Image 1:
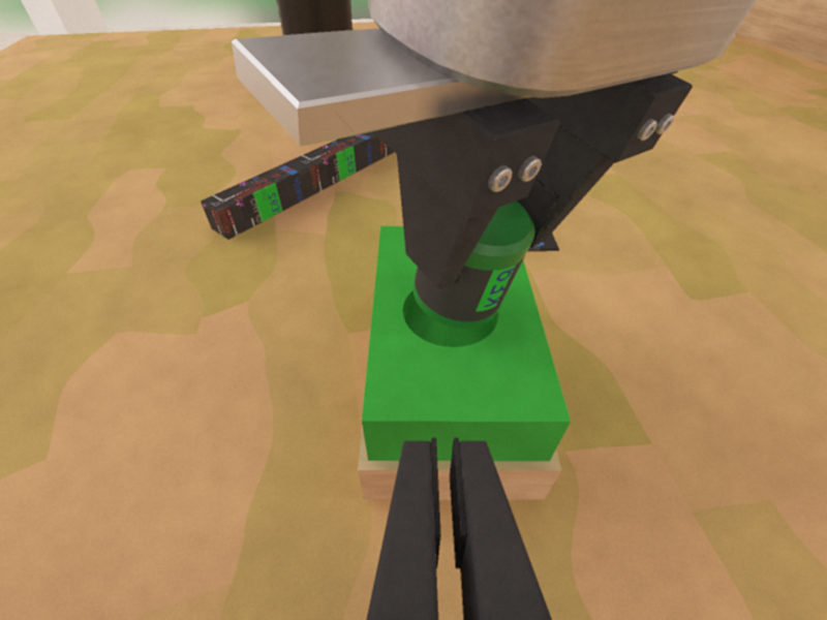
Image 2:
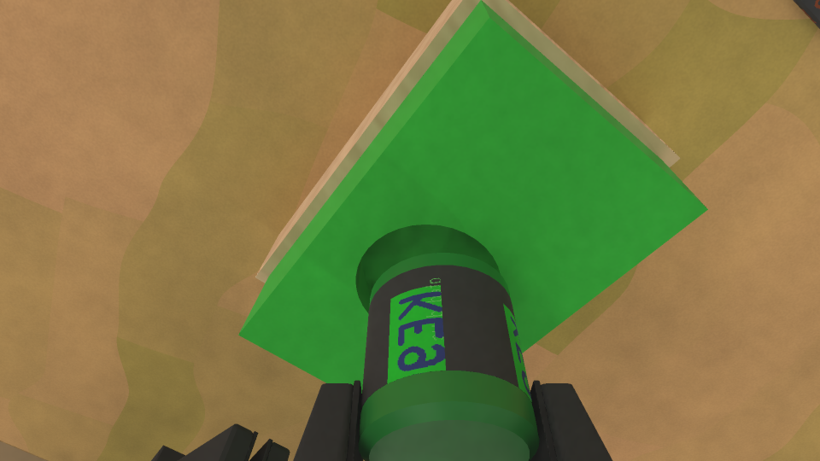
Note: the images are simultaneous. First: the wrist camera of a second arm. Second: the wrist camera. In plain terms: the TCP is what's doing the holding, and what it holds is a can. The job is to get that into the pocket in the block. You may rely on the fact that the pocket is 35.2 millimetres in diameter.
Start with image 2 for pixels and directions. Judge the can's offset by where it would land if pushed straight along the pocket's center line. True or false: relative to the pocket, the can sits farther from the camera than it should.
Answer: False
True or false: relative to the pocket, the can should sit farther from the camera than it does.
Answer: True
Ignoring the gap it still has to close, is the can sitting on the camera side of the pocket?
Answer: Yes
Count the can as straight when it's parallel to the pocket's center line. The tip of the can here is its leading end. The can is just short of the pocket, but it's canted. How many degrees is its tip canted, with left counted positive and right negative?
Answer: +3.8°
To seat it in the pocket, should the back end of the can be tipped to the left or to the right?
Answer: left
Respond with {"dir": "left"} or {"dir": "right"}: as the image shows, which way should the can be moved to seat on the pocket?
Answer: {"dir": "left"}
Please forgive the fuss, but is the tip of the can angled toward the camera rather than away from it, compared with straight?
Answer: Yes
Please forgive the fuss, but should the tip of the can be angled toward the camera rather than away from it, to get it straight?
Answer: No
